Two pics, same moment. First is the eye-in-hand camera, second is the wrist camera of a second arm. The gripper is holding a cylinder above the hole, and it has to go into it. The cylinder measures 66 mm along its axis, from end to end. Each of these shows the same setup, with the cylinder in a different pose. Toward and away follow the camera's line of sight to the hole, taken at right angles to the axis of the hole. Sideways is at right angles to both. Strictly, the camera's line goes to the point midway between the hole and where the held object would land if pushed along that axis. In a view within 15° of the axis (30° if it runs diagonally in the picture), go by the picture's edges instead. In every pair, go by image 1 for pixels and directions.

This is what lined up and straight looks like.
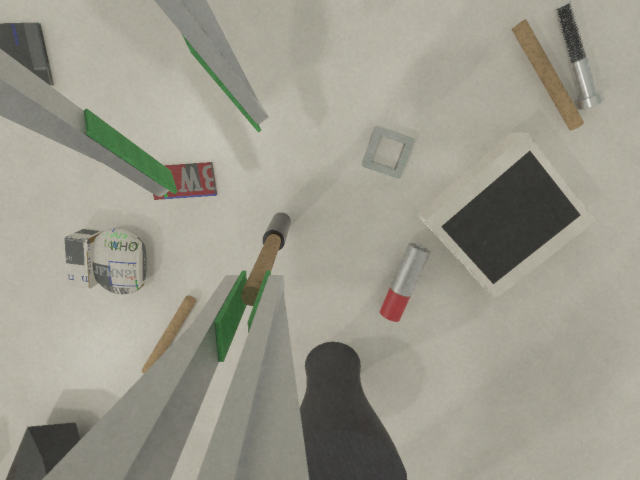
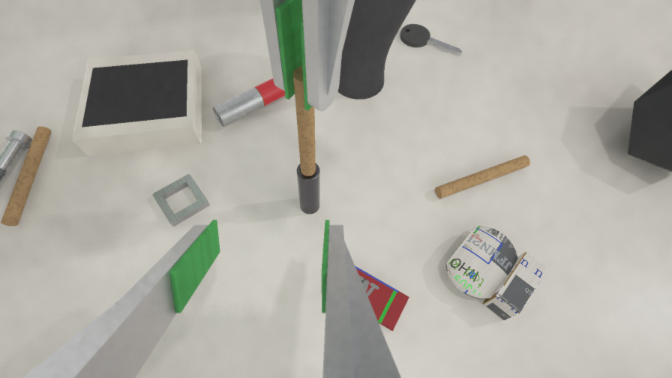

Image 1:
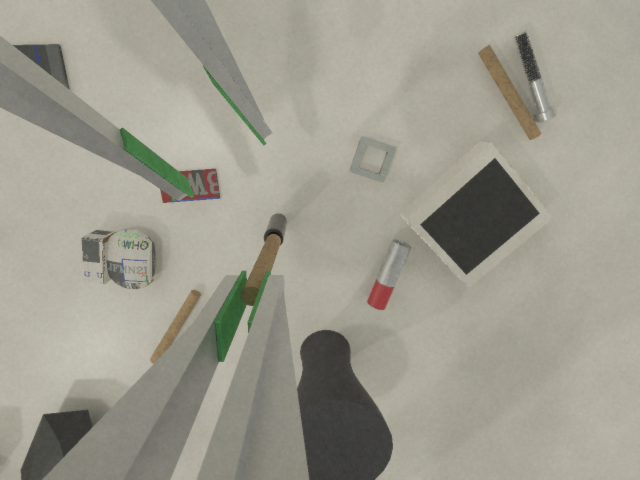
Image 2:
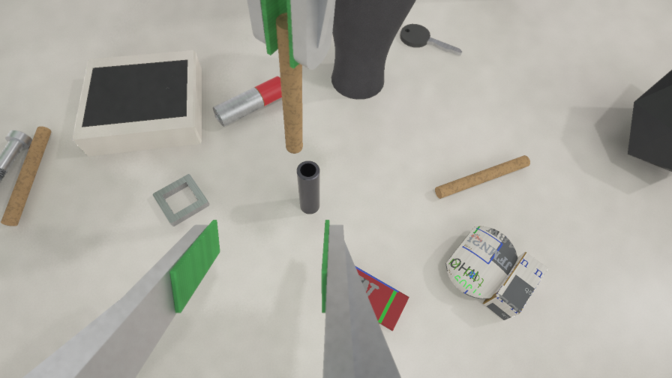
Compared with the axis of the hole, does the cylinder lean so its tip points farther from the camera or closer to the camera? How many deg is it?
1 deg closer
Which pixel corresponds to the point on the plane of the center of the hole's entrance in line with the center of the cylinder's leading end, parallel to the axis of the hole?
(277, 228)

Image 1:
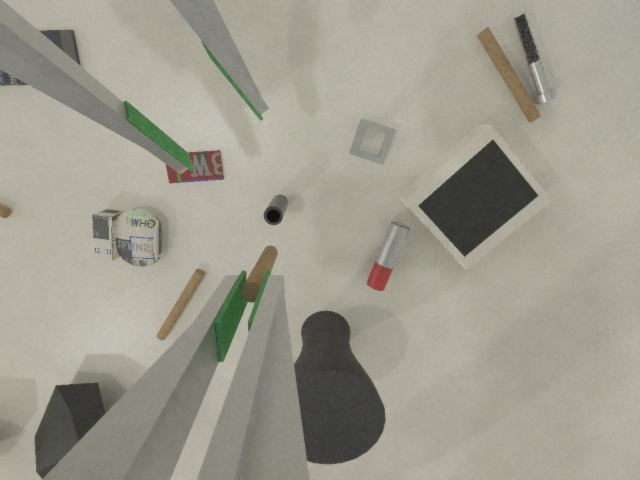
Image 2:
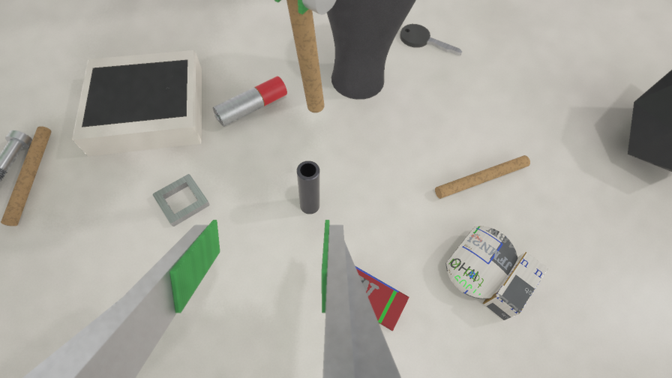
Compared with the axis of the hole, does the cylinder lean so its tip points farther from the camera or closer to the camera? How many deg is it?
7 deg farther
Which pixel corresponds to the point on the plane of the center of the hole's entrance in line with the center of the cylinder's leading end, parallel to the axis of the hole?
(278, 233)

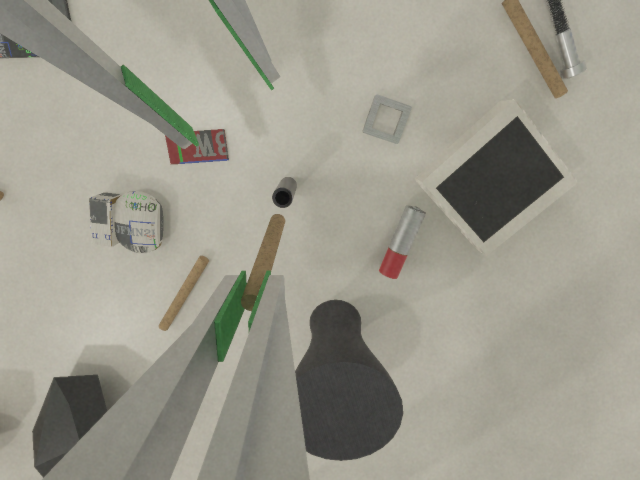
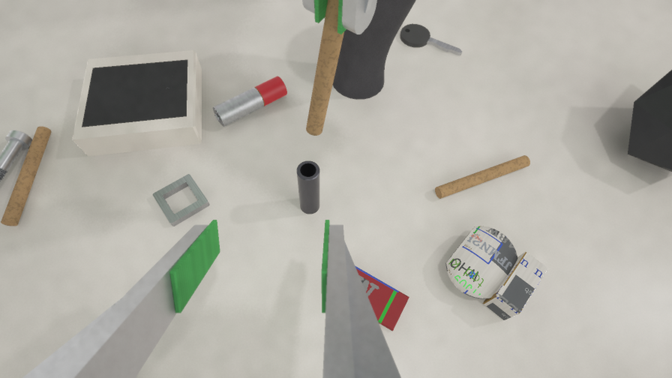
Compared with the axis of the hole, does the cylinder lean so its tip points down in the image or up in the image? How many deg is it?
11 deg up
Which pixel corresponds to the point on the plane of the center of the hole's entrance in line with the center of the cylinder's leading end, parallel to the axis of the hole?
(282, 208)

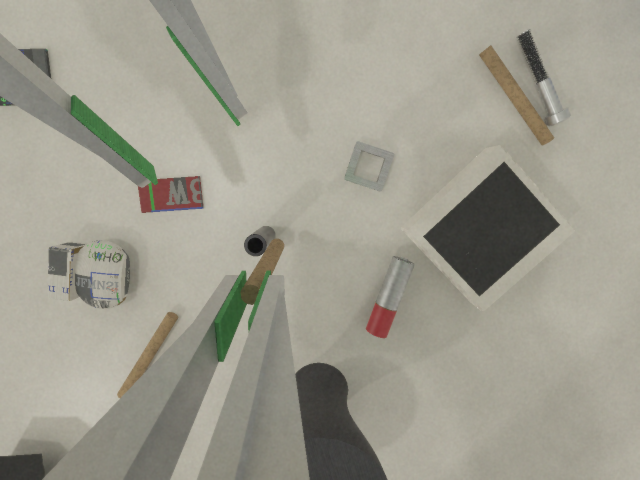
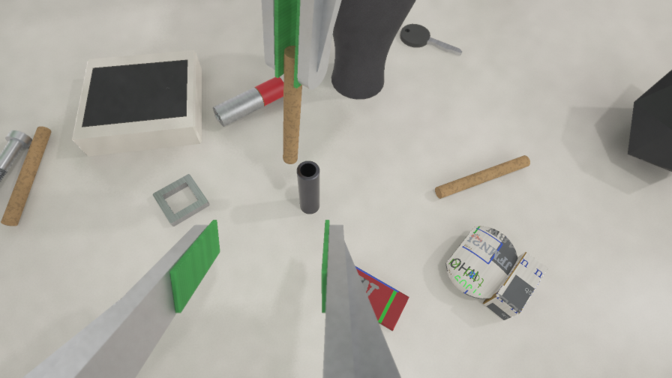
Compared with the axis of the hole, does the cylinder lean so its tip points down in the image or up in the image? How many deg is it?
6 deg up
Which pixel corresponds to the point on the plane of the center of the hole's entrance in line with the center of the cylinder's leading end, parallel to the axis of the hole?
(277, 245)
